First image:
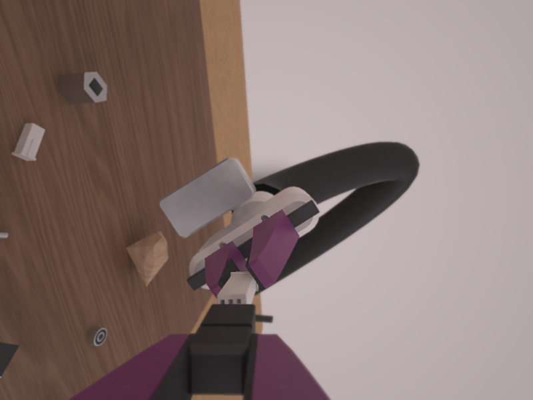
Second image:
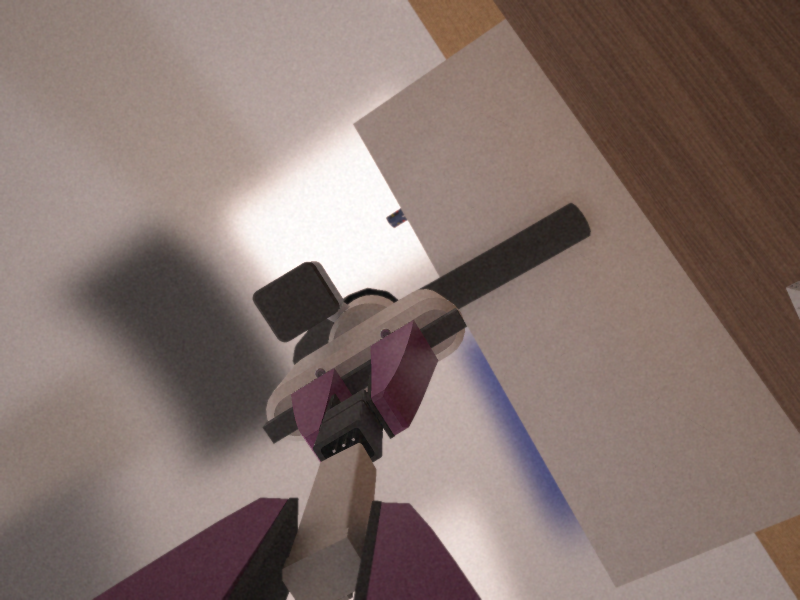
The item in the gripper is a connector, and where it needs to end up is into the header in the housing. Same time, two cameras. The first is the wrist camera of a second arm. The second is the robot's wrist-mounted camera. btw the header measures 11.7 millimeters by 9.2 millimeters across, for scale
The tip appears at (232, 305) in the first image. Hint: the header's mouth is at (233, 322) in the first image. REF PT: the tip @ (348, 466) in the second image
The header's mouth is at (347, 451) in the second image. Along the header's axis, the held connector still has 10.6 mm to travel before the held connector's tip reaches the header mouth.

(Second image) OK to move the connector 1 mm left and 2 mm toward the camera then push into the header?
No. That move goes the wrong way. Swing the connector's rear end 3 degrees toward the camera, pivoting on its tip. Roll it 3 degrees counterclockwise, as seen from its rear end. Move the connector 1 mm left and 2 mm away from the camera. Then push it straight in.
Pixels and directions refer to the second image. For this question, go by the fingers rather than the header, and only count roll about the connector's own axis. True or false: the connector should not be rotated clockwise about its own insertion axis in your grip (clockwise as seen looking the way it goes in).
False
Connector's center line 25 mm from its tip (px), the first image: (243, 284)
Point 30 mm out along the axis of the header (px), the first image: (243, 289)
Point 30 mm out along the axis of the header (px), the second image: (331, 533)
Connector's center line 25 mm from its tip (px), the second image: (330, 551)
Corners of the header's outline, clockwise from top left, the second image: (319, 449), (357, 426), (376, 454), (337, 477)
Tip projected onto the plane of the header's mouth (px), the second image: (352, 444)
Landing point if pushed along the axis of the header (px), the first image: (226, 319)
